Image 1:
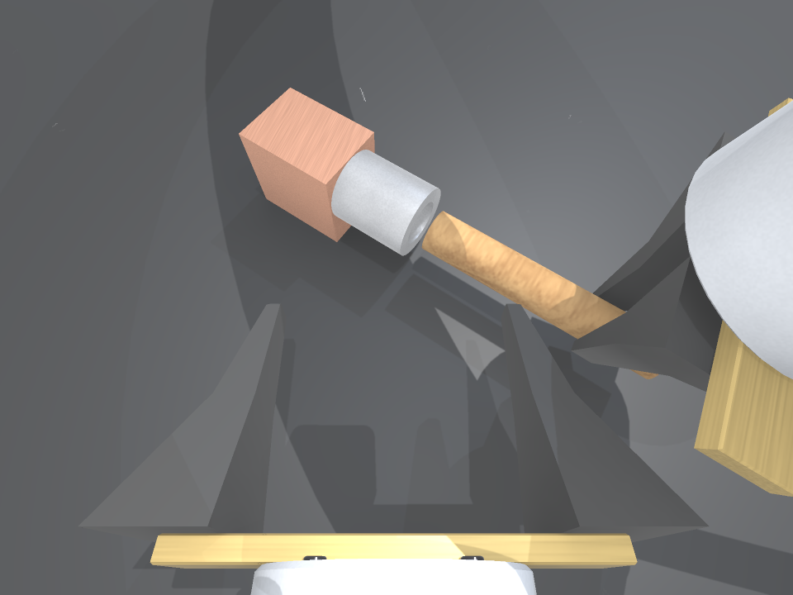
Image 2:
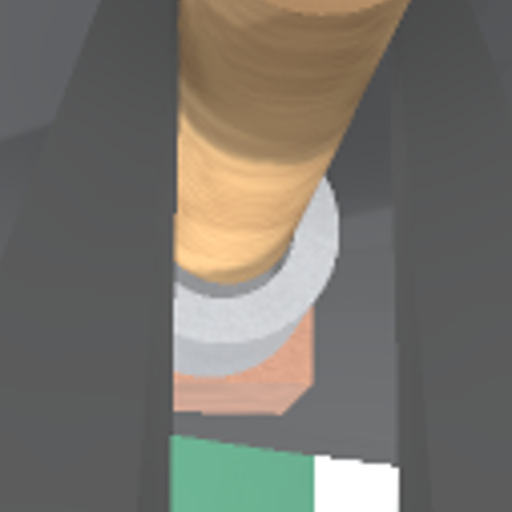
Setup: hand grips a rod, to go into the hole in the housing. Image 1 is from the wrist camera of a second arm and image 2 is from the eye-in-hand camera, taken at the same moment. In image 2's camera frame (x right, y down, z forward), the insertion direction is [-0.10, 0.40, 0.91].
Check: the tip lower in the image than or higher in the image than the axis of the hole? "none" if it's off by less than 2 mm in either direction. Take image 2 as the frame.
none
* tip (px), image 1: x=433, y=230
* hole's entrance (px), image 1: x=420, y=223
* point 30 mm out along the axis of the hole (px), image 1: x=480, y=257
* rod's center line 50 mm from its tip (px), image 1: x=537, y=289
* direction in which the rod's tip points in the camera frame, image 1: [-0.83, -0.52, 0.20]
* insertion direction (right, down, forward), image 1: [-0.83, -0.52, 0.20]
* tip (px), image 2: x=226, y=217
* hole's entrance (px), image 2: x=222, y=227
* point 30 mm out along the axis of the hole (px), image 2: x=238, y=171
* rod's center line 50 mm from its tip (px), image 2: x=257, y=108
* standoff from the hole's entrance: 6.4 mm
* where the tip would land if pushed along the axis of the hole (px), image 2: x=222, y=227
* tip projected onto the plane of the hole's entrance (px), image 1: x=420, y=223
